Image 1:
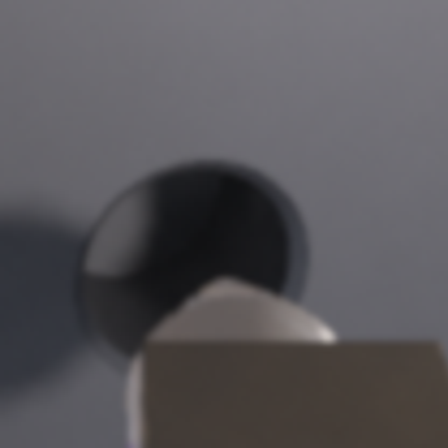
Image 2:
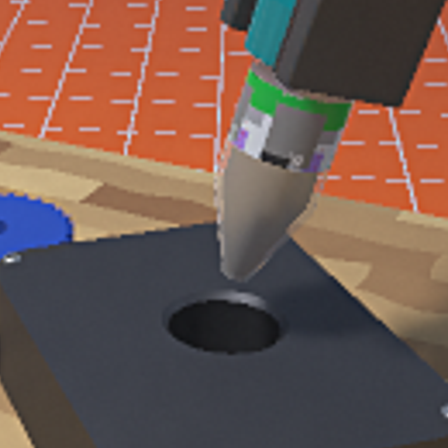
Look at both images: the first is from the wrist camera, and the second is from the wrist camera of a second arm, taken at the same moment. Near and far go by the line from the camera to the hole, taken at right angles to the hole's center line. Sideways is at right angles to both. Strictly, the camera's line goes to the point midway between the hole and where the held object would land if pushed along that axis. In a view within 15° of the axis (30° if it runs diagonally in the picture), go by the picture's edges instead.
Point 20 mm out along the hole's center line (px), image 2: (229, 238)
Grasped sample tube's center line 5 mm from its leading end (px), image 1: (229, 326)
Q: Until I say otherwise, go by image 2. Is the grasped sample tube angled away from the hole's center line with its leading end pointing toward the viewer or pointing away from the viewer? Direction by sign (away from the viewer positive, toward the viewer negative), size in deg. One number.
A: -5
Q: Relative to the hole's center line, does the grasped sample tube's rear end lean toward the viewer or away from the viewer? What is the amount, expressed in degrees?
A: Away, 5 degrees
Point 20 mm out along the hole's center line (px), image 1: (254, 363)
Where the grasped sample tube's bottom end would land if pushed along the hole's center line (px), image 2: (232, 328)
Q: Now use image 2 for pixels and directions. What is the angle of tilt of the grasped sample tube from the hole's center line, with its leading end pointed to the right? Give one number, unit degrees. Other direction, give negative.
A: -14
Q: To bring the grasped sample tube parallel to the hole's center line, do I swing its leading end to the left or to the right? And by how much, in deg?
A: Right, 14 degrees
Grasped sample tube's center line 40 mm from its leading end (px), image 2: (296, 99)
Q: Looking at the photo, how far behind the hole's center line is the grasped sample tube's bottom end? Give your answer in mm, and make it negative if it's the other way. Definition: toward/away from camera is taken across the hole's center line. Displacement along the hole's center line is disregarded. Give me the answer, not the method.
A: -2.7
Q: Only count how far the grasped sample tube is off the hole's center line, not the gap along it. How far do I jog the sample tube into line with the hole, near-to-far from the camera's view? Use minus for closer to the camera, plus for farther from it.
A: +2.7 mm
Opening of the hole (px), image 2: (224, 321)
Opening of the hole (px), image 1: (193, 277)
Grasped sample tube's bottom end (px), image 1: (225, 304)
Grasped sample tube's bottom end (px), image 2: (235, 275)
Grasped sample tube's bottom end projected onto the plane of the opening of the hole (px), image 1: (188, 252)
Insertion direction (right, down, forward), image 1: [-0.30, -0.57, 0.77]
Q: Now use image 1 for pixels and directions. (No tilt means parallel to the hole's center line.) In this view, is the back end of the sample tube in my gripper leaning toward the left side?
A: Yes
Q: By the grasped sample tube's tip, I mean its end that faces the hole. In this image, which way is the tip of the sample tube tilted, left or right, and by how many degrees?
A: Right, 12 degrees
